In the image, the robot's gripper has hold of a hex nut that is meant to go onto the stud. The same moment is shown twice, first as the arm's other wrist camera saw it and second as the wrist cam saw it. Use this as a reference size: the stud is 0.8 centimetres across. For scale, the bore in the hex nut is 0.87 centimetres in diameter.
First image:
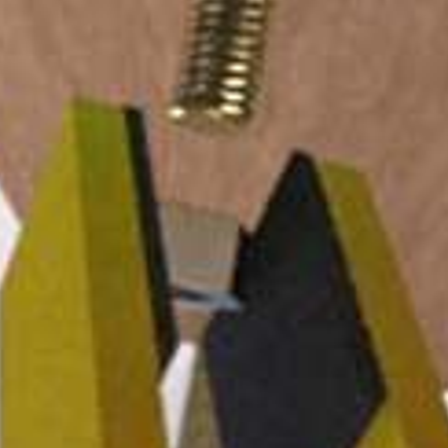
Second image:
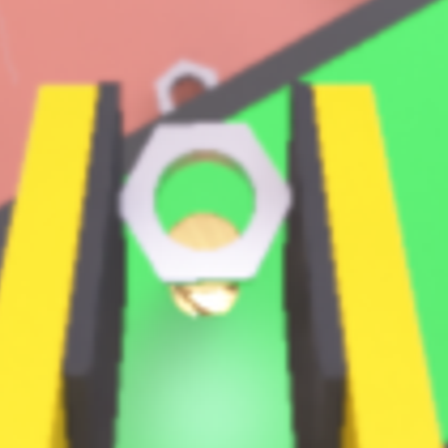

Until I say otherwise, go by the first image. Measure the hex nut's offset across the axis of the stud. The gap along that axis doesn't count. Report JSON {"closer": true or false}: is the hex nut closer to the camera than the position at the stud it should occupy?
{"closer": false}

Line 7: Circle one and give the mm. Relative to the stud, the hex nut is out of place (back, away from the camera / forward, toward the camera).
Back, away from the camera, 2.6 mm

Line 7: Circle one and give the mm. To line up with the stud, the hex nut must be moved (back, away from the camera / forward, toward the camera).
Forward, toward the camera, 2.6 mm

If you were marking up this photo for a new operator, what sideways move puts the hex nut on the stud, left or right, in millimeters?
Right, 0.9 mm
